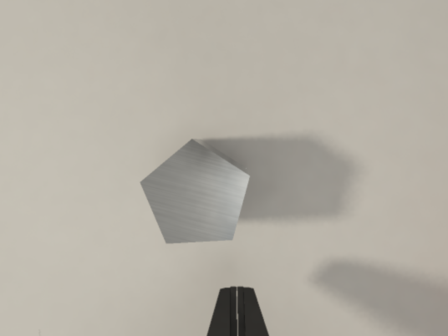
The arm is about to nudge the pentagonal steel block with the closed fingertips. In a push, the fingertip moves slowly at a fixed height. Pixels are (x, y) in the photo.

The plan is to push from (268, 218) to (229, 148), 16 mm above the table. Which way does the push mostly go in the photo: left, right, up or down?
up

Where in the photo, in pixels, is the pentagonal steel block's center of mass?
(200, 189)

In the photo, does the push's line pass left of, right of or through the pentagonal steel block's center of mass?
Right of it

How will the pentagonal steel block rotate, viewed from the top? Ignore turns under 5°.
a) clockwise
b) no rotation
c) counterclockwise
c
